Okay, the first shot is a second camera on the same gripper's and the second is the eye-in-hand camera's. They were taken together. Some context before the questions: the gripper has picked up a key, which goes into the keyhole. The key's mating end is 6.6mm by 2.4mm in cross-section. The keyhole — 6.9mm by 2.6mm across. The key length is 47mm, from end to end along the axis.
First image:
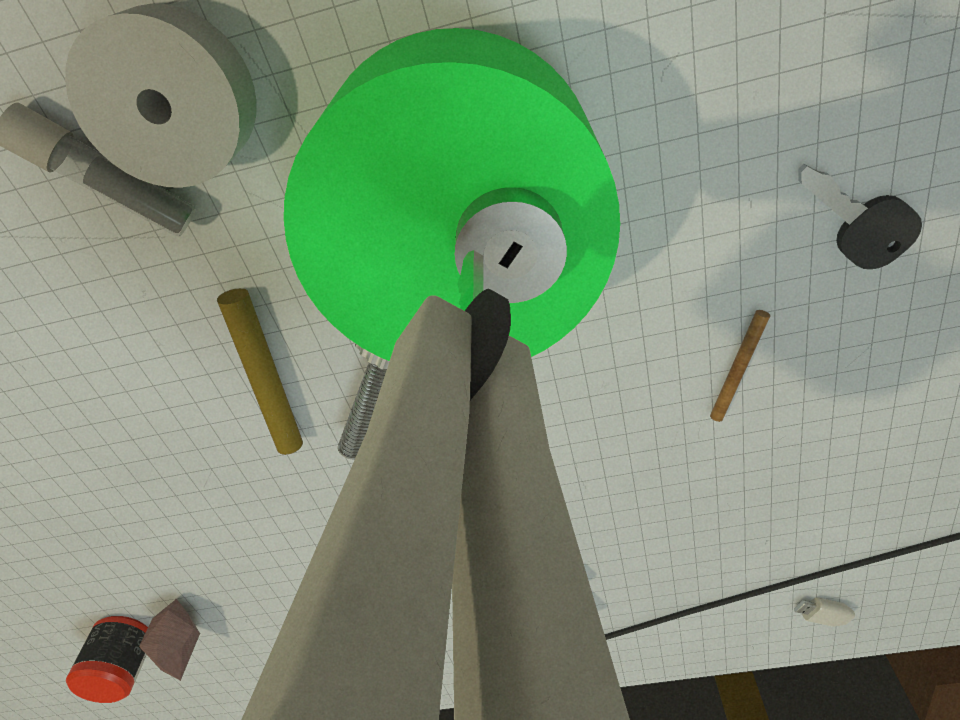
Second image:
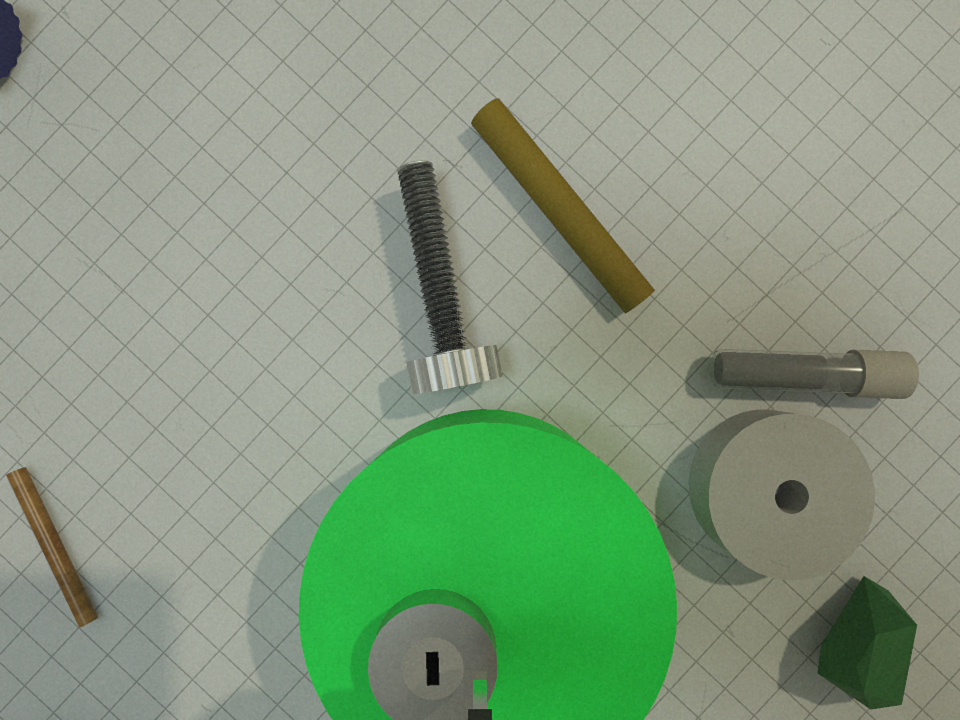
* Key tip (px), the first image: [470, 258]
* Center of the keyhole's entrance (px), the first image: [510, 255]
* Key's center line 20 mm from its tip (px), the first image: [469, 304]
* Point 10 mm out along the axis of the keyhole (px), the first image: [512, 275]
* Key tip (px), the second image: [479, 676]
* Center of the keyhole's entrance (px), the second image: [432, 668]
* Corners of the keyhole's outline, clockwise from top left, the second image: [425, 651], [438, 651], [439, 685], [426, 685]
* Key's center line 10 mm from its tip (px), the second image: [479, 704]
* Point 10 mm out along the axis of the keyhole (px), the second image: [428, 693]
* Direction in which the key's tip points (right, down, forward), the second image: [0.00, 0.00, 1.00]
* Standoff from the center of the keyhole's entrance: 8.0 mm
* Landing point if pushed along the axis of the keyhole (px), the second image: [480, 657]
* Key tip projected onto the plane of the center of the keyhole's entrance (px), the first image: [470, 242]
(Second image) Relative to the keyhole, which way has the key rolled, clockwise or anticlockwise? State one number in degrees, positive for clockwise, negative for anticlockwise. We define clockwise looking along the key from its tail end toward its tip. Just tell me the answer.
2
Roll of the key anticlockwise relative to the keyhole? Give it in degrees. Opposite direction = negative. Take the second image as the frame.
-2
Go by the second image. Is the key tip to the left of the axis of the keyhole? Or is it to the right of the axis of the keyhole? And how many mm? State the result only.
Right, 9.4 mm
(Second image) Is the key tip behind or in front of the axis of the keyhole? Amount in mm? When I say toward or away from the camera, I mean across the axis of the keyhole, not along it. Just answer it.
In front, 3.0 mm
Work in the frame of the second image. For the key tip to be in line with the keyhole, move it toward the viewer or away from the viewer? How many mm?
Away, 3.0 mm
